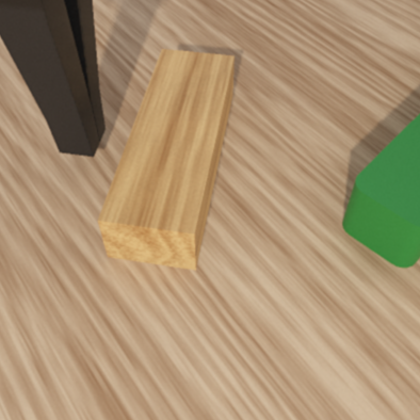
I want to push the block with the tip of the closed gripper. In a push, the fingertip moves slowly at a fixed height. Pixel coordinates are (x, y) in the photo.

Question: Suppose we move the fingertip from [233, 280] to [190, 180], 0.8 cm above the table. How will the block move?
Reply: It slides, and turns clockwise by about 15° (seen from above).
